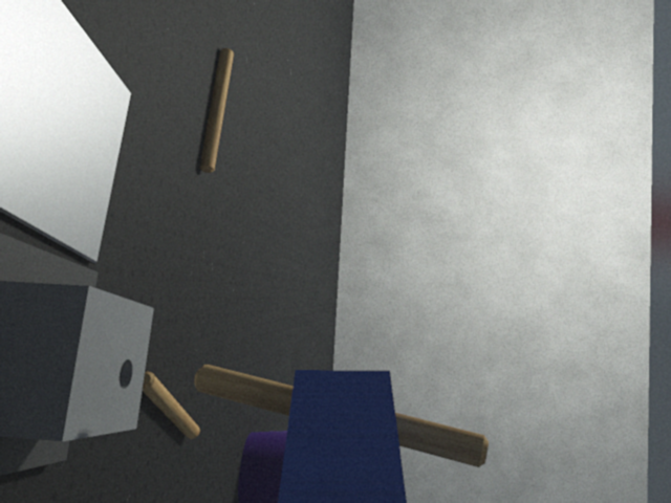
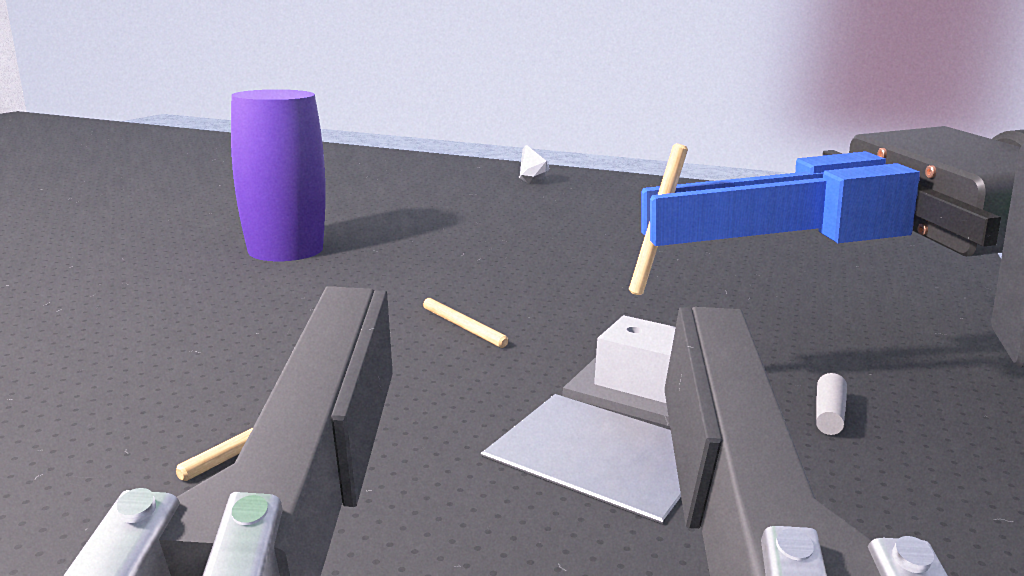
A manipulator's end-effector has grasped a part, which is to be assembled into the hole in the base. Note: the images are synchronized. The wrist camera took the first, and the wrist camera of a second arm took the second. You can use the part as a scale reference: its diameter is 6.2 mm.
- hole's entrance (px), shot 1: [126, 374]
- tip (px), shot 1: [199, 376]
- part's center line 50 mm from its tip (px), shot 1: [416, 434]
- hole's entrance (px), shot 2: [634, 329]
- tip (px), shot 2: [635, 293]
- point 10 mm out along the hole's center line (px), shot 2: [636, 308]
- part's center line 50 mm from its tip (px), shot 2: [671, 178]
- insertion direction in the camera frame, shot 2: [-0.02, 0.94, 0.35]
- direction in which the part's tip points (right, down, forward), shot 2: [-0.24, 0.93, 0.28]
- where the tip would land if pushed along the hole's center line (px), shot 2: [632, 329]
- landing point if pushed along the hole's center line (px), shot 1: [127, 371]
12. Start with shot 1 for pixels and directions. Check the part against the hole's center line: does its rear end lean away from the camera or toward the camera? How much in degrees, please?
toward, 9.3 degrees
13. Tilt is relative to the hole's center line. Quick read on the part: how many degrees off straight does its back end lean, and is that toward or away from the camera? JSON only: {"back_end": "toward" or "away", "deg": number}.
{"back_end": "toward", "deg": 9.3}
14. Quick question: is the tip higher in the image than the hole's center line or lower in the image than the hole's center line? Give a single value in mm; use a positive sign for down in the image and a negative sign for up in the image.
-0.5
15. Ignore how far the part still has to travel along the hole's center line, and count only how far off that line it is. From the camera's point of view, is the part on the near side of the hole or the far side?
The far side.
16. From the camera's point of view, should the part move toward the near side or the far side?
Toward the near side.
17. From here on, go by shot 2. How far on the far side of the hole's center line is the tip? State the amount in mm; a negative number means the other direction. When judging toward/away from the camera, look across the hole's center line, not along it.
-0.3
